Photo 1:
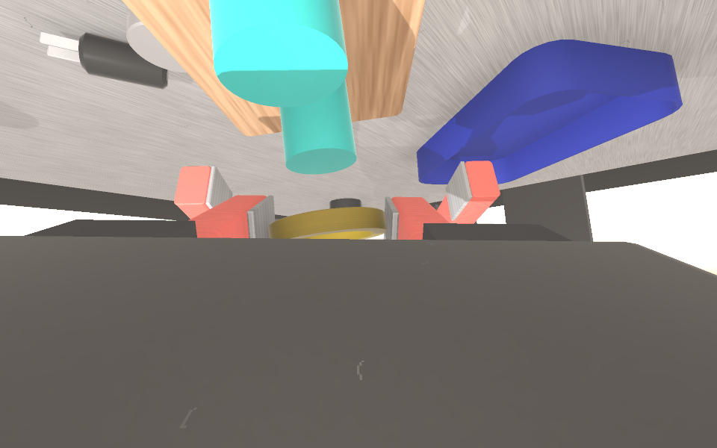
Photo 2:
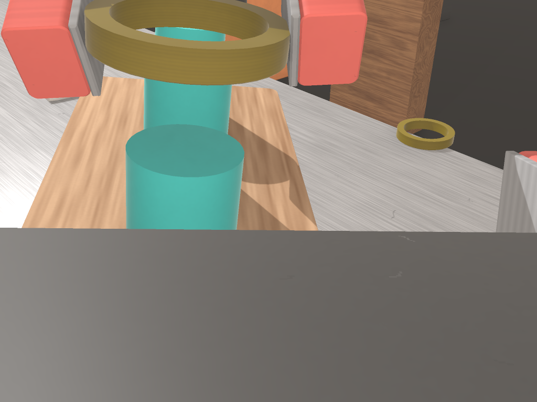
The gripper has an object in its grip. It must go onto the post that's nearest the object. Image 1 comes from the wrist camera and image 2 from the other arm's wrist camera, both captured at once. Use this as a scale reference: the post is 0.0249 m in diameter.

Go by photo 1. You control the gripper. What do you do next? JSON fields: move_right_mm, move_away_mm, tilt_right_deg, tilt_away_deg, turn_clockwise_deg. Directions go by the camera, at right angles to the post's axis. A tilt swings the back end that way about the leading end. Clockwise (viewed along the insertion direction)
{"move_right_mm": 0.5, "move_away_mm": 1.1, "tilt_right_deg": 0, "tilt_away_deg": 0, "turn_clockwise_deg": 0}
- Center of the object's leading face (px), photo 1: (327, 220)
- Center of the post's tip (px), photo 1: (321, 162)
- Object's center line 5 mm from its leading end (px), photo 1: (329, 235)
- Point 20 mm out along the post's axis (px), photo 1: (328, 218)
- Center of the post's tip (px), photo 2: (185, 148)
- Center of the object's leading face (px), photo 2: (188, 49)
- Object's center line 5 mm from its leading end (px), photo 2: (190, 24)
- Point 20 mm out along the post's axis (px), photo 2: (190, 56)
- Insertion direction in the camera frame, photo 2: [-0.11, 0.85, 0.51]
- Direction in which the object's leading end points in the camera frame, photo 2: [-0.12, 0.85, 0.51]
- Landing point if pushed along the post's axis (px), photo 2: (184, 146)
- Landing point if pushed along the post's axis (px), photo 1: (320, 161)
